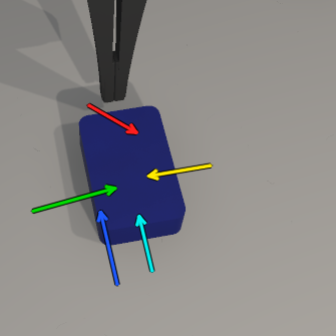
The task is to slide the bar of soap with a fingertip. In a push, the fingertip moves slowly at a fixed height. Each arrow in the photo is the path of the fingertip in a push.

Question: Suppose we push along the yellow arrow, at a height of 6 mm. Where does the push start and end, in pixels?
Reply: From [210, 165] to [148, 175]

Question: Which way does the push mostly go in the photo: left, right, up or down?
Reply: left

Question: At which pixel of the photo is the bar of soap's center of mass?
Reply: [129, 173]

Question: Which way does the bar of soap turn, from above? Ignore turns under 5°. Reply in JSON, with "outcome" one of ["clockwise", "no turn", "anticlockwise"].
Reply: {"outcome": "no turn"}
